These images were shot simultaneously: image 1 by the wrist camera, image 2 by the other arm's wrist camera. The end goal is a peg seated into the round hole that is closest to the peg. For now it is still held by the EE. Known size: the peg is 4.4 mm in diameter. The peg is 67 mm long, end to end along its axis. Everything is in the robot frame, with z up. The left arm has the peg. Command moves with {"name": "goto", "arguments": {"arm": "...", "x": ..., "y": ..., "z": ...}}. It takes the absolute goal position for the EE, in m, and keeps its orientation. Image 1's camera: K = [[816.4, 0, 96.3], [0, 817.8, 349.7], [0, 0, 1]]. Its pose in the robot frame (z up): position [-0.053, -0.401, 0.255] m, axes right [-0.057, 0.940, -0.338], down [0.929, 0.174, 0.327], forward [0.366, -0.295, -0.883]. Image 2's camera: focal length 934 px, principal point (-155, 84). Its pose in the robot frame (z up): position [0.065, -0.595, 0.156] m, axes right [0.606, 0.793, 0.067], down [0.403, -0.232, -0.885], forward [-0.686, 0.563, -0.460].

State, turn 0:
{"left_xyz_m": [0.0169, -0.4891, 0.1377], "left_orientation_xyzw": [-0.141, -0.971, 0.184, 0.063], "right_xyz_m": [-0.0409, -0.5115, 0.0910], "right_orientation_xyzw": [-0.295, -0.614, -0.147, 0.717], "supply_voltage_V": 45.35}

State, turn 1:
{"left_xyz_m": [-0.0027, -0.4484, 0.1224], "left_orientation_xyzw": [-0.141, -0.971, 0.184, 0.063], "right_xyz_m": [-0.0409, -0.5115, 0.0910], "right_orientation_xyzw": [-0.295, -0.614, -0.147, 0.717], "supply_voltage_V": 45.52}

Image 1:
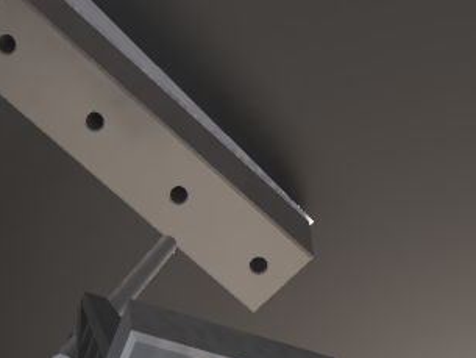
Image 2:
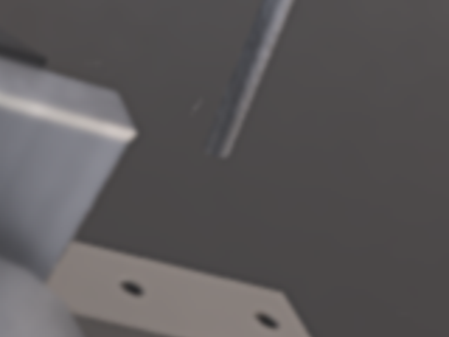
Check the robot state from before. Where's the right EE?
[-0.0409, -0.5115, 0.0910]

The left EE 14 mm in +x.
{"name": "goto", "arguments": {"arm": "left", "x": 0.0113, "y": -0.4484, "z": 0.1224}}

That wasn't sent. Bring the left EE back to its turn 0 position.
{"name": "goto", "arguments": {"arm": "left", "x": 0.0169, "y": -0.4891, "z": 0.1377}}

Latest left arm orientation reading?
[-0.141, -0.971, 0.184, 0.063]
